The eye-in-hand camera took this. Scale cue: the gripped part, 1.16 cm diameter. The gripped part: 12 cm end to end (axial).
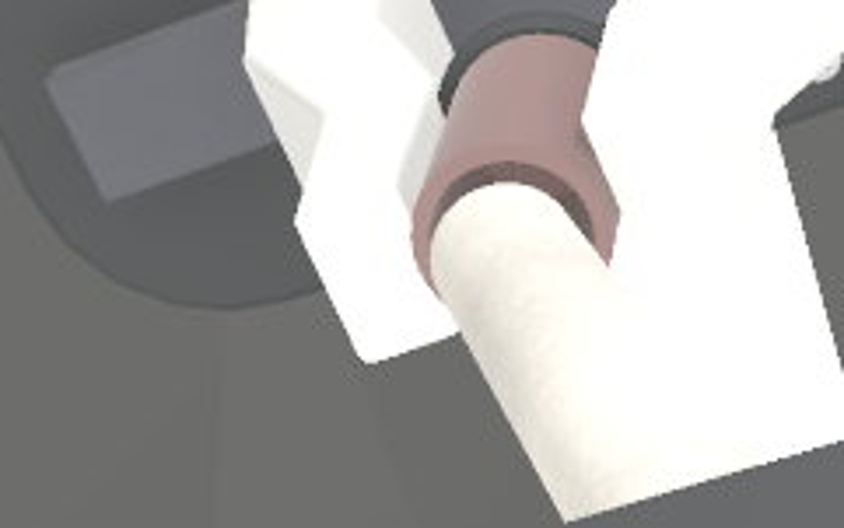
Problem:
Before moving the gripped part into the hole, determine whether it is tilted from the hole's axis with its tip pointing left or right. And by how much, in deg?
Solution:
Left, 12 degrees

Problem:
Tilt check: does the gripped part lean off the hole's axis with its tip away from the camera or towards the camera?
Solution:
Away

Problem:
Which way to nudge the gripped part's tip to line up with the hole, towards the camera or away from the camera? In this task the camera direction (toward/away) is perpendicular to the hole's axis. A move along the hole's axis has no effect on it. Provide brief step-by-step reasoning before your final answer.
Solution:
Tip at (504, 256), hole at (512, 238)
Gap along the axis ≈ 13.3 mm
Pushed straight in, it lands at (522, 191)
Its miss has a component of 47.5 px towards the camera
Scale that way ≈ 11.29 px/mm
Offset = 47.5 / 11.29 = 4.2 mm
So: Away
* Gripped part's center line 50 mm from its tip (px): (626, 441)
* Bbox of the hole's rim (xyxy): [429, 161, 594, 313]
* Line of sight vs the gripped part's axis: 16 degrees
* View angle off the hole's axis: 24 degrees
